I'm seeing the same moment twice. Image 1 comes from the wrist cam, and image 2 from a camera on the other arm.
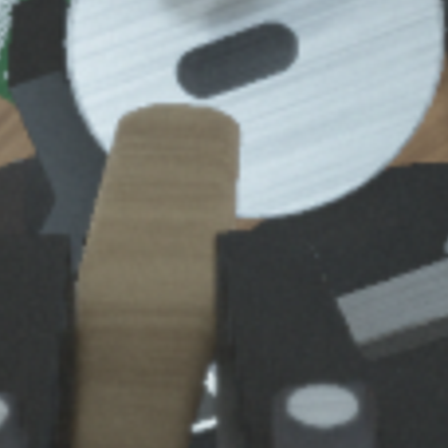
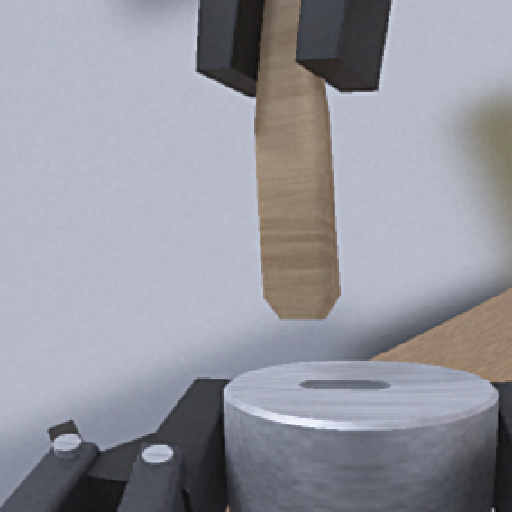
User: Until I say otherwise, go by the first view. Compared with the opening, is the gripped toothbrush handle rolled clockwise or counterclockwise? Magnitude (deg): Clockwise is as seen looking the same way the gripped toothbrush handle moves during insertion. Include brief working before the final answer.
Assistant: Across its leading end, its midline runs from (144, 115) to (217, 117)
Matched to the opening, that would run from (146, 126) to (214, 105)
So it's rolled about 21° clockwise
Answer: 21° clockwise

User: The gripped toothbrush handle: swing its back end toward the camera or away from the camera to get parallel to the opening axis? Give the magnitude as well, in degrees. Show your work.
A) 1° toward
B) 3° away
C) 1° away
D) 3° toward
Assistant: If it were straight, the gripped toothbrush handle would be seen about 24° from end-on
It's seen about 27° from end-on
Its back end leans 27 - 24 = 3° away from the camera, so its leading end points toward the camera
Answer: D

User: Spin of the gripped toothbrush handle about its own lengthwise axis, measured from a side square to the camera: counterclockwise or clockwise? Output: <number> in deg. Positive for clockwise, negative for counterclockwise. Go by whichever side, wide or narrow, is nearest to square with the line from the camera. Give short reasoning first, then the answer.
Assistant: Across its leading end, its midline runs from (144, 115) to (217, 117)
Square to the camera, that would run from (144, 110) to (216, 122)
So it's rolled about 8° counterclockwise
Answer: -8

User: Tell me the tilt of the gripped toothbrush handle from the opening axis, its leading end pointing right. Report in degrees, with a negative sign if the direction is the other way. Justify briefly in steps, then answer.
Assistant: Leading end at (180, 116)
50 mm back along its center line: (139, 377)
If it were straight, that would be at (180, 360)
The difference has a component of 42.1 px left
At about 11.95 px/mm, that's 42.1 / 11.95 = 3.5 mm
Its back end leans asin(3.5 / 50) = 4° that way, so its leading end points right
Answer: +4

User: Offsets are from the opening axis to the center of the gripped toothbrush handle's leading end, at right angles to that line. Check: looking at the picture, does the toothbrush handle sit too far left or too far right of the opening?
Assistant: Too far left

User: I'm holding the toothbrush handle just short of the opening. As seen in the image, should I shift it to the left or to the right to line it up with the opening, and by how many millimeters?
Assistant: To the right, 7.2 mm

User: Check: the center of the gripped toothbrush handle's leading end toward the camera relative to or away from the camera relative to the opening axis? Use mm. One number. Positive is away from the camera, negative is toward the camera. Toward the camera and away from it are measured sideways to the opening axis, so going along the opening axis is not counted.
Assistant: +2.0

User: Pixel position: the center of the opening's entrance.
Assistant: (237, 60)

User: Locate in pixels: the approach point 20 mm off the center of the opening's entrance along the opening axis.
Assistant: (244, 127)

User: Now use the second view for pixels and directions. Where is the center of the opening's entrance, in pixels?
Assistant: (345, 385)

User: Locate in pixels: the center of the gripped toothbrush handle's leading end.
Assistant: (303, 319)

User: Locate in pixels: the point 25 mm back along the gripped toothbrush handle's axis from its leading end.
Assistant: (294, 177)

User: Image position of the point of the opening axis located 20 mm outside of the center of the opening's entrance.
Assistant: (346, 272)

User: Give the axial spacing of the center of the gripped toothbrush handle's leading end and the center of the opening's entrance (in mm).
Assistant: 11.7

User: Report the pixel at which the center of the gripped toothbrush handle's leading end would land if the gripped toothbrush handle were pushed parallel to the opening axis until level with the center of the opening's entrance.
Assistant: (303, 383)

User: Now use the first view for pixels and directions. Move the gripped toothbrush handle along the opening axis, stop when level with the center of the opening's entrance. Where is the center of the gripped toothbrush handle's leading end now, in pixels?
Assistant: (180, 78)
